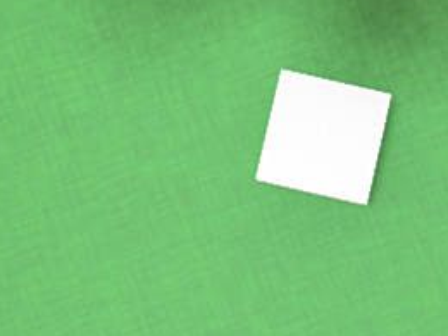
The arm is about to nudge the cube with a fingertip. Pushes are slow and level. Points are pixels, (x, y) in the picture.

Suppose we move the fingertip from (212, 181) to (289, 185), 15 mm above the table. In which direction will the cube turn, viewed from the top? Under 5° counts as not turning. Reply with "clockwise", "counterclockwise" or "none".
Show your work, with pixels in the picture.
In the picture, it goes mostly right.
The center of mass is at (324, 140).
The push's line passes below the center of mass.
Pushing right, below the center of mass, turns it counterclockwise.
Answer: counterclockwise
